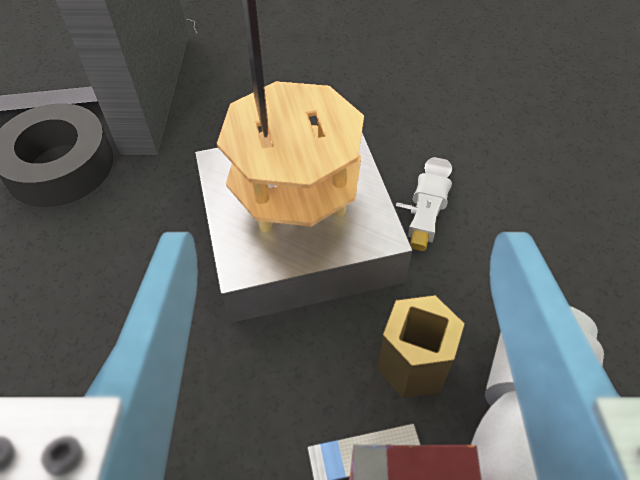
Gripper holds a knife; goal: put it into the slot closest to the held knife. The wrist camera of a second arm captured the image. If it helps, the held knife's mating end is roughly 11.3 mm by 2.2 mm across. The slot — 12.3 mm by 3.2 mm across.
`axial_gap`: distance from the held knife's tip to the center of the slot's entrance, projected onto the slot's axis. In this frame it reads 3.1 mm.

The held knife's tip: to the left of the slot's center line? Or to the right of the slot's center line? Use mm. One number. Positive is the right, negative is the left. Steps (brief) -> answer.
Tip at (262, 126), slot at (264, 133)
Gap along the axis ≈ 3.1 mm
Pushed straight in, it lands at (263, 133)
Its miss has a component of 0.5 px to the left
Scale that way ≈ 3.02 px/mm
Offset = 0.5 / 3.02 = 0.2 mm
So: -0.2

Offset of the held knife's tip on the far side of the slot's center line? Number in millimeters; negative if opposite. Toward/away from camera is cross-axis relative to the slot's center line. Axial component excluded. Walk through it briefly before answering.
Tip at (262, 126), slot at (264, 133)
Gap along the axis ≈ 3.1 mm
Pushed straight in, it lands at (263, 133)
Its miss has a component of 0.2 px further from the camera
Scale that way ≈ 2.12 px/mm
Offset = 0.2 / 2.12 = 0.1 mm
So: +0.1

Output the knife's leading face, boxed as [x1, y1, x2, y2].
[258, 115, 267, 137]

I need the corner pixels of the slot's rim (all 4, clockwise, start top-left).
(256, 122), (265, 120), (272, 145), (263, 147)

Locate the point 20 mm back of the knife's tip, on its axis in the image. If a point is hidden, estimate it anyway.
(257, 77)

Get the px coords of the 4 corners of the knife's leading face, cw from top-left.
(258, 116), (261, 115), (267, 137), (264, 137)

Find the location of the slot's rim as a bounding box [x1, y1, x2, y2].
[256, 120, 272, 147]

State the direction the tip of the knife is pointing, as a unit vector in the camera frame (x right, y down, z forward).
[0.00, 0.58, 0.81]

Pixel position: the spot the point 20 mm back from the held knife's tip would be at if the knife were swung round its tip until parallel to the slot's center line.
(256, 77)

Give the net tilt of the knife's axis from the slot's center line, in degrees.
1°
